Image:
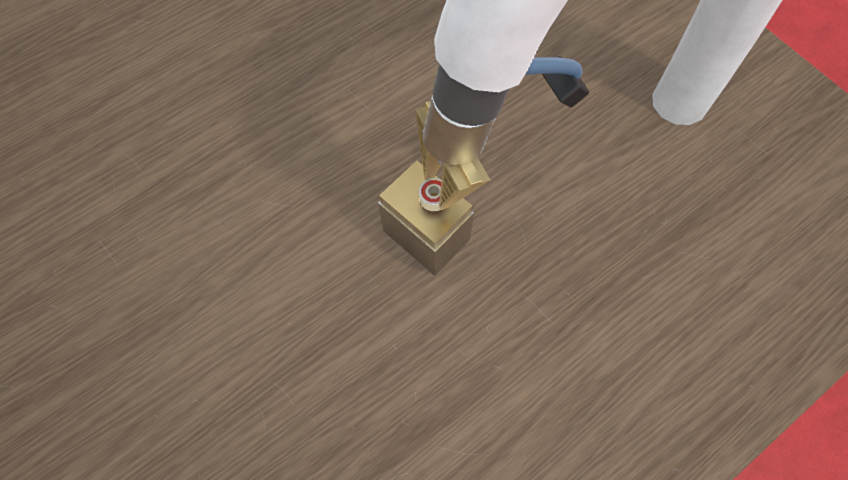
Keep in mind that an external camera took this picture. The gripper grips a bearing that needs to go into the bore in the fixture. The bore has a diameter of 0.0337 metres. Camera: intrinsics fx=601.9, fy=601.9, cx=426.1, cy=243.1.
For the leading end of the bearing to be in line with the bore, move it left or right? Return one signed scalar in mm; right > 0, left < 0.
0
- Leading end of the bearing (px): (434, 197)
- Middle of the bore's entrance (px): (434, 199)
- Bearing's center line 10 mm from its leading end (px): (434, 193)
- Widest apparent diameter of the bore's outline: 30 px
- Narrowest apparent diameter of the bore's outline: 26 px
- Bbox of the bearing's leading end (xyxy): [419, 184, 449, 211]
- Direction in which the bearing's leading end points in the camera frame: [0.05, 0.40, 0.91]
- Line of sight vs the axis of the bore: 26°
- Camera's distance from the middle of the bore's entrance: 68.5 cm
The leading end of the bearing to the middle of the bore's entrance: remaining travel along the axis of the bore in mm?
Hard to tell at this size: about 0 to 36 mm. A closer look would help.
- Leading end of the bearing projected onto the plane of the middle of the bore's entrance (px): (434, 201)
